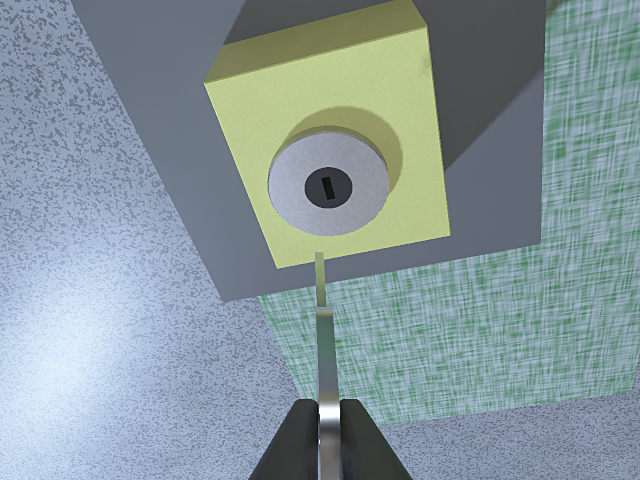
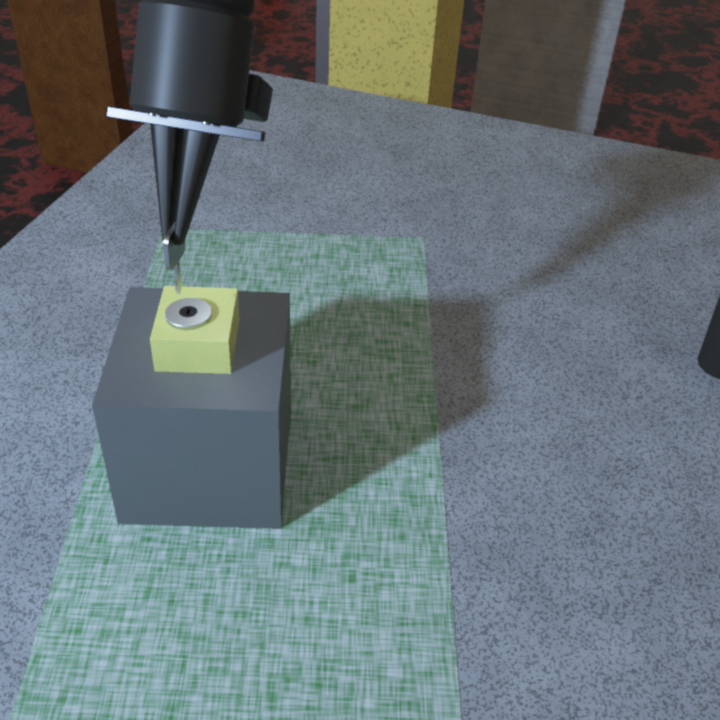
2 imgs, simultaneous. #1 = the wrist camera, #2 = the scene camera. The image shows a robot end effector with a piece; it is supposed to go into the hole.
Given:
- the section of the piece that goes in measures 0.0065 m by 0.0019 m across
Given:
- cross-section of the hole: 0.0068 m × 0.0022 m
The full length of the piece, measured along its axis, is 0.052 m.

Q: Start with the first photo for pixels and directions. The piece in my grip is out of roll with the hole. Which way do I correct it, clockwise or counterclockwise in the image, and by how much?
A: Counterclockwise, by 14°.
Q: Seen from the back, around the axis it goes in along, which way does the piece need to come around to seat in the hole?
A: Counterclockwise
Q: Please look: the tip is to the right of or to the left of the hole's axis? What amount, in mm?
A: left, 2.5 mm
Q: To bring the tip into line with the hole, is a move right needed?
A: yes
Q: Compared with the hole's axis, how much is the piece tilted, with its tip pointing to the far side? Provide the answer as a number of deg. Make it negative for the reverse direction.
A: -1
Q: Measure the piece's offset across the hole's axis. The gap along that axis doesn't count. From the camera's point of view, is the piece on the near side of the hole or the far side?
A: The far side.
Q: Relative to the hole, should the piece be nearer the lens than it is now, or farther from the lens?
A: Nearer
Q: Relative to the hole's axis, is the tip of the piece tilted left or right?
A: left
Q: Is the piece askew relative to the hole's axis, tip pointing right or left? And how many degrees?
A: left, 2°
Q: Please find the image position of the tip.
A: (318, 255)
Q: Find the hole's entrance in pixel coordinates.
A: (328, 188)
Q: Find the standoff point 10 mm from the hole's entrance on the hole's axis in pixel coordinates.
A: (329, 210)
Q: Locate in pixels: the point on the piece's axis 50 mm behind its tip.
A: (329, 460)
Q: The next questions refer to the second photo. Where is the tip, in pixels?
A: (178, 293)
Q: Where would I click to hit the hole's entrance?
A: (188, 311)
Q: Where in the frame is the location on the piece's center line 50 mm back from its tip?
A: (173, 230)
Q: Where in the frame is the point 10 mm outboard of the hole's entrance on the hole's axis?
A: (187, 299)
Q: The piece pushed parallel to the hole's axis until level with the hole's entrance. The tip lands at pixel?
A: (181, 316)
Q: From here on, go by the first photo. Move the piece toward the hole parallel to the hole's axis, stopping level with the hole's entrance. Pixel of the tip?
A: (318, 208)
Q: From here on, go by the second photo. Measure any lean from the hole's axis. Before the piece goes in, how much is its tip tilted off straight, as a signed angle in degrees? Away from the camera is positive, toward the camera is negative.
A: +2°
